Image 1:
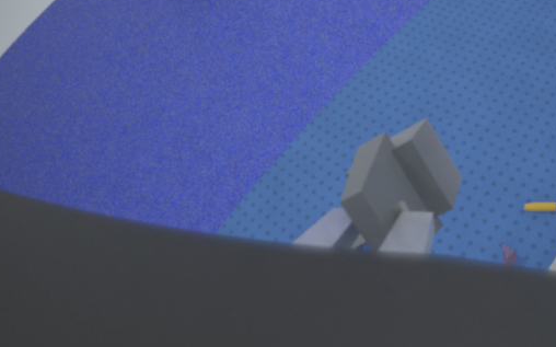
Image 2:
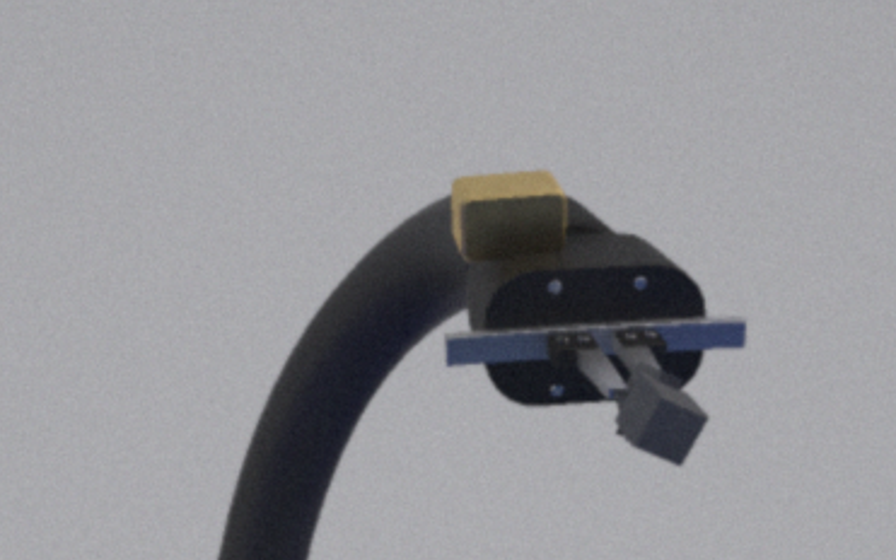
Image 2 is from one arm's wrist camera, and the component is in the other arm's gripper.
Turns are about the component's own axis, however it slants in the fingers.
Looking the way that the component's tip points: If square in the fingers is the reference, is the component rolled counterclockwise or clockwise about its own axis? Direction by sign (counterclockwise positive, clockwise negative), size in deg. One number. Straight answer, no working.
28

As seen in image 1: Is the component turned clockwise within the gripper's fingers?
no
